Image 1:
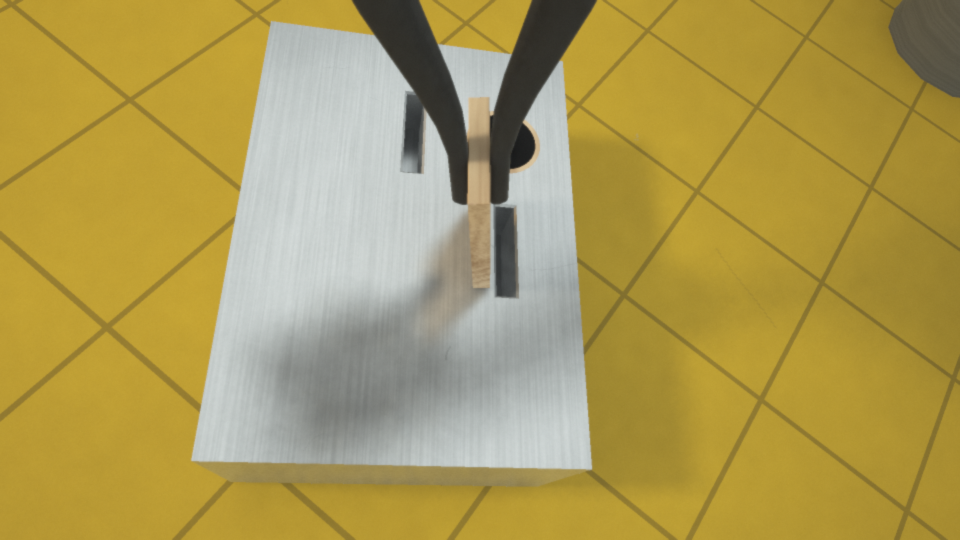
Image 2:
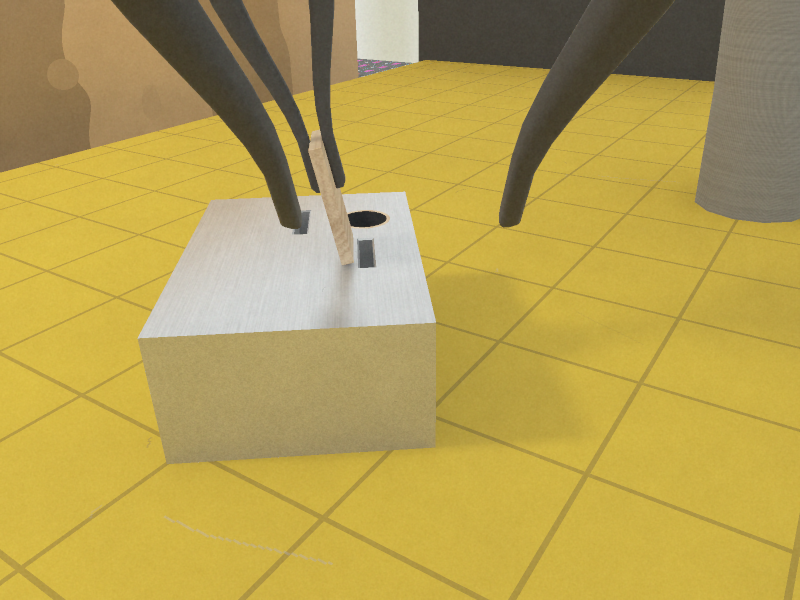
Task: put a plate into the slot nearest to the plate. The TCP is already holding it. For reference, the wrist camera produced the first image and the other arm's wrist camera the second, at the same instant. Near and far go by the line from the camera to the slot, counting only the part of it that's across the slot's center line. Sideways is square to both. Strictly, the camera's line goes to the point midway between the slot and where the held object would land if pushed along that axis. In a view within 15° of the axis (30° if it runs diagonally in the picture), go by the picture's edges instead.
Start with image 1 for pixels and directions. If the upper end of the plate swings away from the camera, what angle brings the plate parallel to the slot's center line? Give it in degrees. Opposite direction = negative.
5
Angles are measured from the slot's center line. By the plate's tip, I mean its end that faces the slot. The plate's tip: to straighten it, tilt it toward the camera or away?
Toward, by 5°.
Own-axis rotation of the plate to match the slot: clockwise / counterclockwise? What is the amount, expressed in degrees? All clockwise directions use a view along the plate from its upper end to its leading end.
0°
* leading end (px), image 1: (481,243)
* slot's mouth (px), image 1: (505,249)
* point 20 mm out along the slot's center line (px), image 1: (526,210)
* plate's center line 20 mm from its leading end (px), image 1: (480,202)
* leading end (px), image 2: (347,250)
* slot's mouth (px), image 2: (366,252)
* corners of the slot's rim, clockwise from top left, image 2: (358,238), (372,238), (374,266), (359,267)
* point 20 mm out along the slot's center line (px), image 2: (363,197)
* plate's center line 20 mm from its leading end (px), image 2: (332,197)
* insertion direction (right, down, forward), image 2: [0.02, 0.89, 0.46]
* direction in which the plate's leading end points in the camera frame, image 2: [0.22, 0.86, 0.46]
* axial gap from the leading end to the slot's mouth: 0.8 mm
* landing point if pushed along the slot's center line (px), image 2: (348,252)
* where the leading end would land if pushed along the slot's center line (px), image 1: (480,244)
